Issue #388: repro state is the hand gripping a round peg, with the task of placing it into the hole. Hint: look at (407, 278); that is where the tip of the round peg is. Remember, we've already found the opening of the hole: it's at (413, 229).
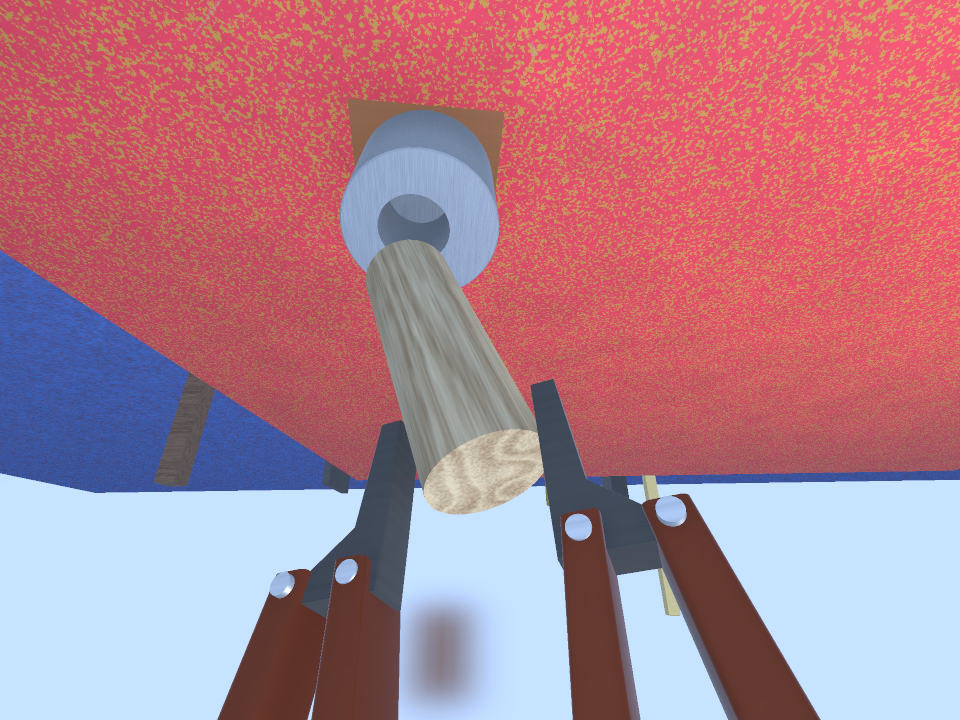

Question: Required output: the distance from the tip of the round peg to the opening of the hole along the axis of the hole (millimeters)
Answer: 37.6 mm

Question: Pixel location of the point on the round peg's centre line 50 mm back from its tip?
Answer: (442, 361)

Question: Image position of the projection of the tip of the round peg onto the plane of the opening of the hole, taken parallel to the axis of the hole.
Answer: (414, 231)

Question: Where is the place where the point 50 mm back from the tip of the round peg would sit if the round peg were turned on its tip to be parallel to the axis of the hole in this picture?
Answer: (394, 370)

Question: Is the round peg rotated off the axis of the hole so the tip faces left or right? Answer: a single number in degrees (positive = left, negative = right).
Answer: 16

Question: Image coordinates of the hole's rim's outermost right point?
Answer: (449, 236)

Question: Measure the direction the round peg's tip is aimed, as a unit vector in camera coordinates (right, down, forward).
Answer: [-0.32, -0.64, 0.70]

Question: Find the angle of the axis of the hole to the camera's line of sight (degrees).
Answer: 27°

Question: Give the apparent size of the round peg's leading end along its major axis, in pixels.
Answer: 83 px

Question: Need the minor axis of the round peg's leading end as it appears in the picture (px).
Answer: 72 px

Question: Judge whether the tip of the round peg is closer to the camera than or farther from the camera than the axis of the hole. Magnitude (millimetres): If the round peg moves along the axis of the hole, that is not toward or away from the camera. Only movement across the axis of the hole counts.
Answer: Farther, 1.0 mm

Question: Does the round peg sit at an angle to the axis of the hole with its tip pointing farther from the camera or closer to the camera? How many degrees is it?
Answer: Farther, 6°

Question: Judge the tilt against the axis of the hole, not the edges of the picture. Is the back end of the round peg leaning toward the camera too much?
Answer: Yes
